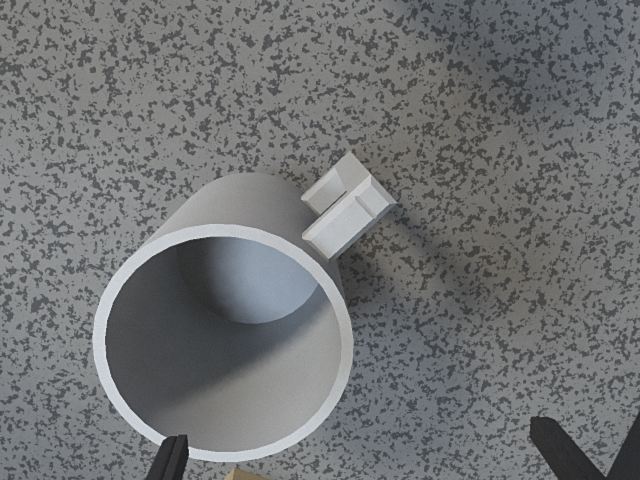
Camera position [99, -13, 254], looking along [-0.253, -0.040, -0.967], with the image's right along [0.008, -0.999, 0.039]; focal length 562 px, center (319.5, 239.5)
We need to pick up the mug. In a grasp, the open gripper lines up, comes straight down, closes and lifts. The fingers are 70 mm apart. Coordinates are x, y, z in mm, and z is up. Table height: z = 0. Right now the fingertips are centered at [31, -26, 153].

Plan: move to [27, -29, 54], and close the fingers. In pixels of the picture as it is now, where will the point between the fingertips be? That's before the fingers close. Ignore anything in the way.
[340, 290]

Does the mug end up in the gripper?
Yes.

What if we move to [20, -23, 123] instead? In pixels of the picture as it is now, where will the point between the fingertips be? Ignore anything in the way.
[337, 403]

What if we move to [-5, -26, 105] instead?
[340, 446]

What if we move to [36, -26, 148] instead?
[358, 401]
